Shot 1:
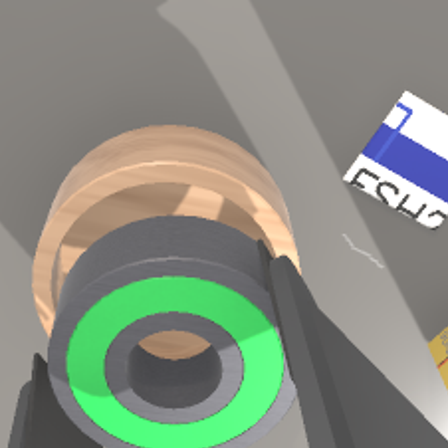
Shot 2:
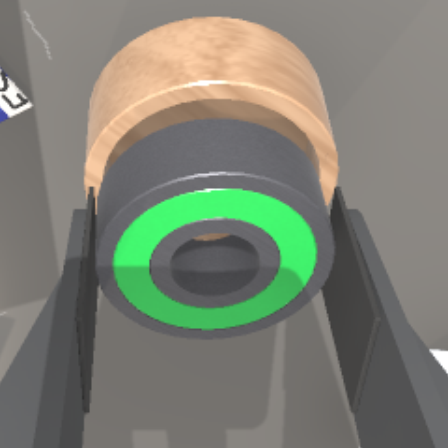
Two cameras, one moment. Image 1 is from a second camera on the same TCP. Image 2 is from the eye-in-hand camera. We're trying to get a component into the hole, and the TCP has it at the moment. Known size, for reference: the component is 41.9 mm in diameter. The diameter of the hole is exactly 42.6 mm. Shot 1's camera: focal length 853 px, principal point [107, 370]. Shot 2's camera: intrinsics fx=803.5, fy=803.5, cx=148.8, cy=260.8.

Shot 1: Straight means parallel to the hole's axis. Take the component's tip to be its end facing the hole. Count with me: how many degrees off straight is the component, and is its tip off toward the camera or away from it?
3 degrees, toward the camera.

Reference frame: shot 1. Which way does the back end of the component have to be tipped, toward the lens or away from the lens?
Toward the lens

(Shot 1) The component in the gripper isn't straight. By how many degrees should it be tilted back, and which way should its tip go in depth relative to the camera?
3°, tip away from the camera

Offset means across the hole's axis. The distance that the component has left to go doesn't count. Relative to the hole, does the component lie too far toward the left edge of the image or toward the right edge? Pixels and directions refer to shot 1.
It lies too far toward the right edge.

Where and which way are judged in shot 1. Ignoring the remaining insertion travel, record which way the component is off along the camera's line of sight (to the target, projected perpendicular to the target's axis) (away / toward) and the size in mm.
Away, 1 mm
